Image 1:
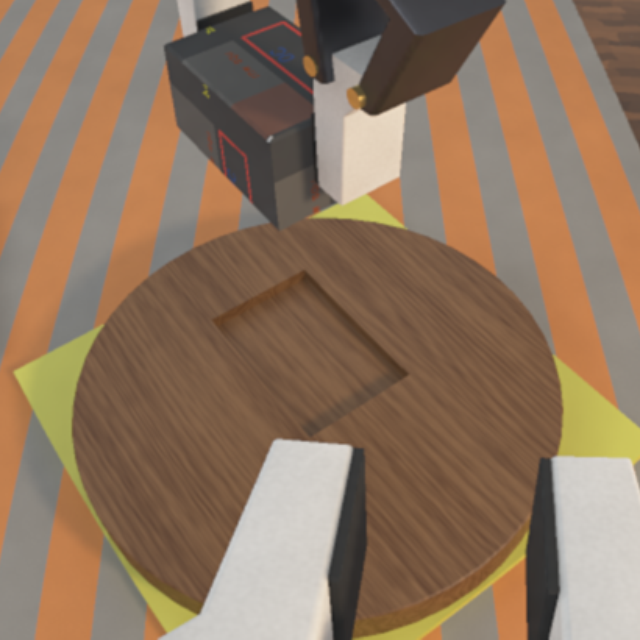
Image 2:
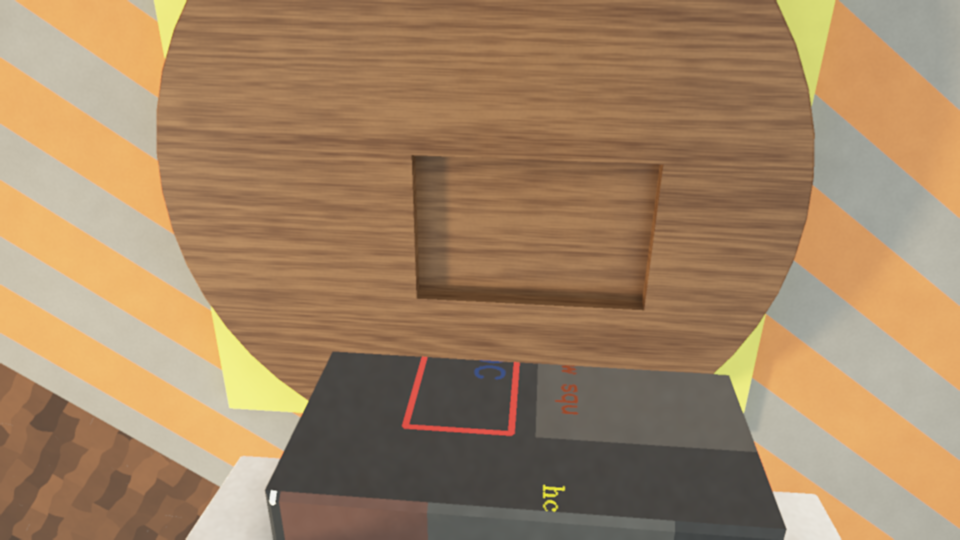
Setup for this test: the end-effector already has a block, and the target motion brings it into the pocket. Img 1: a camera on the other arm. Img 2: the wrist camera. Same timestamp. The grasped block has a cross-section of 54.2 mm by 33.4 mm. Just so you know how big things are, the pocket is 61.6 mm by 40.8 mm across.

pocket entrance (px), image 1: (306,346)
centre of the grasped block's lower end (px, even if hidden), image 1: (276,152)
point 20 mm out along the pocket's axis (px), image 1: (302,308)
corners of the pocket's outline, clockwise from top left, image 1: (211,319), (304,269), (409,374), (309,437)
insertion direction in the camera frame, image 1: [-0.02, 0.73, 0.68]
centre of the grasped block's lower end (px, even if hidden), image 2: (522,453)
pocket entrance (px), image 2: (532,235)
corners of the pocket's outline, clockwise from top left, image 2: (411,155), (663,164), (644,310), (416,298)
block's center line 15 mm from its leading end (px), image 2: (518,532)
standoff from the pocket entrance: 86.6 mm
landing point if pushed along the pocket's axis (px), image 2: (533,223)
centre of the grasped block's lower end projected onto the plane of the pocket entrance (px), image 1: (298,351)

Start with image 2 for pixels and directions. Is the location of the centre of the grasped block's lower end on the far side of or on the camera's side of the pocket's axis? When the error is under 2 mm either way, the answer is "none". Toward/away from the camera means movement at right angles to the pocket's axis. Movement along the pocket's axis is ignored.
camera's side

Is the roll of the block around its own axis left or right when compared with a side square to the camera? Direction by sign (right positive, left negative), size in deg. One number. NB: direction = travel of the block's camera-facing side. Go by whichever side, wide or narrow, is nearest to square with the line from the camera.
-0.3

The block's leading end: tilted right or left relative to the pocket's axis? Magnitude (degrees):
right, 0.2°

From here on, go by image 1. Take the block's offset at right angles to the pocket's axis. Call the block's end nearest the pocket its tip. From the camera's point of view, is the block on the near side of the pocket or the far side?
The near side.

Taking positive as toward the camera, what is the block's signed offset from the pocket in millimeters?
+1.5 mm
